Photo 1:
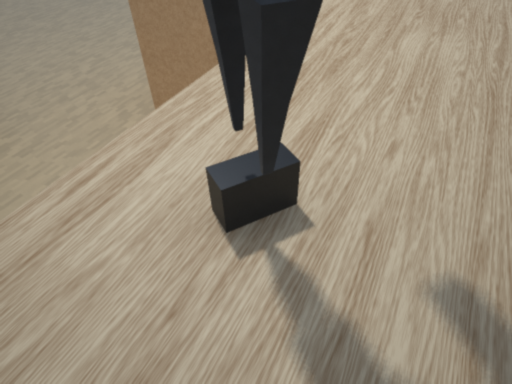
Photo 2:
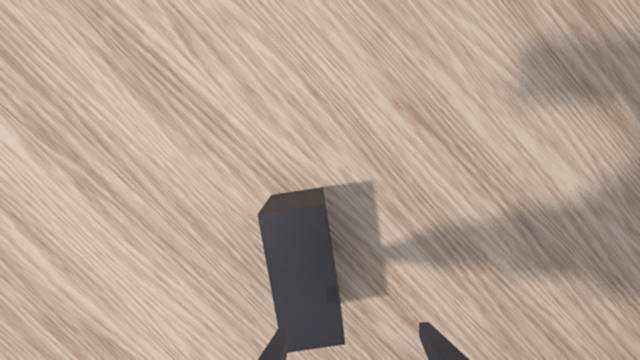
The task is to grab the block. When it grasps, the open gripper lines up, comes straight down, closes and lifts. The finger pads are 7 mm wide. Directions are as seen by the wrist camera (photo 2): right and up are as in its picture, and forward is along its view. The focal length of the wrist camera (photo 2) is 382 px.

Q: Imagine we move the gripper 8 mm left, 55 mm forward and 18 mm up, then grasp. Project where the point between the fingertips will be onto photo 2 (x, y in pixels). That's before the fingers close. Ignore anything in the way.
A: [329, 258]

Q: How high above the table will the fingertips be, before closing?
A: 23 mm

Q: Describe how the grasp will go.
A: A finger hits the block on the way in.
